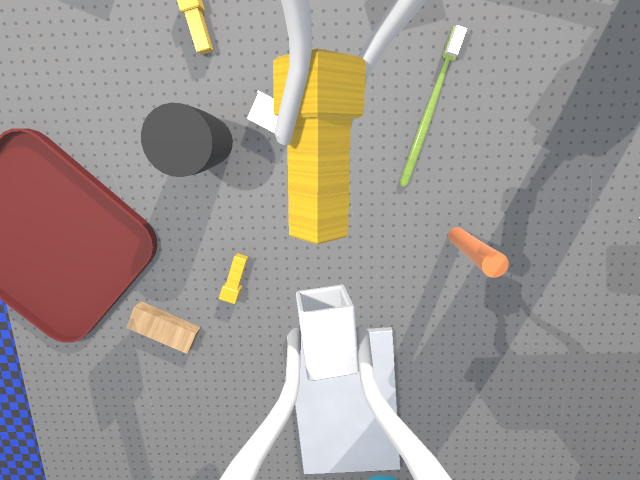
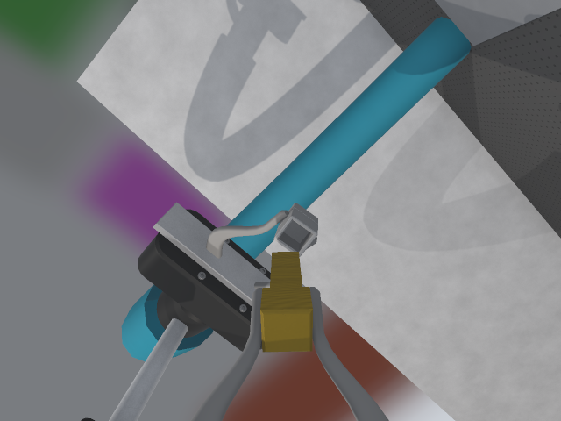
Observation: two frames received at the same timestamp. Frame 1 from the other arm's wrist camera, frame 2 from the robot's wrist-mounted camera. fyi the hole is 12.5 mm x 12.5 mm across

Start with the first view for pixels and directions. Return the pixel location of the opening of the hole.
(323, 298)
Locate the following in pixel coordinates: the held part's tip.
(318, 237)
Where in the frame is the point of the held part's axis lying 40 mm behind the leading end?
(319, 86)
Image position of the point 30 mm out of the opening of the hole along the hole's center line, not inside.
(313, 204)
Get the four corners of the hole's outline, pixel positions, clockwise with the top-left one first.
(301, 292), (339, 286), (347, 304), (305, 310)
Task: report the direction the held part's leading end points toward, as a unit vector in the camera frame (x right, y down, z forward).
[0.00, 0.96, 0.27]
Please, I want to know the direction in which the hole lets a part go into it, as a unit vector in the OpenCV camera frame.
[0.10, 0.94, 0.32]
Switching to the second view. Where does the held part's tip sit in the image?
(285, 263)
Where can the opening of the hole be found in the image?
(295, 237)
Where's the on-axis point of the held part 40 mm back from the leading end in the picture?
(286, 319)
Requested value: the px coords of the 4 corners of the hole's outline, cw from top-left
(292, 220), (313, 235), (298, 253), (278, 239)
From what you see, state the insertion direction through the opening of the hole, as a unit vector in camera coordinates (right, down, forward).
[0.11, -0.30, 0.95]
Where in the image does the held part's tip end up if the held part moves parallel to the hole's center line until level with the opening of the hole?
(289, 243)
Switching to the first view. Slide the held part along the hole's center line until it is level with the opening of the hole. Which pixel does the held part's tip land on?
(325, 305)
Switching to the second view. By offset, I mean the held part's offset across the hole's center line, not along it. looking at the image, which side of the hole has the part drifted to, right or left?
left
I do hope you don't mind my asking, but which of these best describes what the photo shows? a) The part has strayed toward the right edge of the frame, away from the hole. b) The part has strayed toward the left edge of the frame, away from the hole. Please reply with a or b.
b
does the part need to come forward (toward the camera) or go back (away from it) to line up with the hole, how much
forward, 4.3 mm
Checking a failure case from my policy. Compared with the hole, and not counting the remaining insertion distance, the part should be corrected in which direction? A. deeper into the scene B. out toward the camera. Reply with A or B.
B
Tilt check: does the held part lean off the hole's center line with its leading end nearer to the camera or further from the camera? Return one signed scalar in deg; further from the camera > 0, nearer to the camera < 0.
-1
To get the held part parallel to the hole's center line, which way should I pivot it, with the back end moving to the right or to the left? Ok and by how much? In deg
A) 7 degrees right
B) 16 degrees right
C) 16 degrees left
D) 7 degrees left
D
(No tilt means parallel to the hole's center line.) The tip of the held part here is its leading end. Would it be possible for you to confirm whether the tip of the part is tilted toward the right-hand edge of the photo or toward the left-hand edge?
It is tilted toward the left-hand edge.
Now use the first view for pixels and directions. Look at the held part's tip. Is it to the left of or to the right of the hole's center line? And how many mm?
right, 0.3 mm
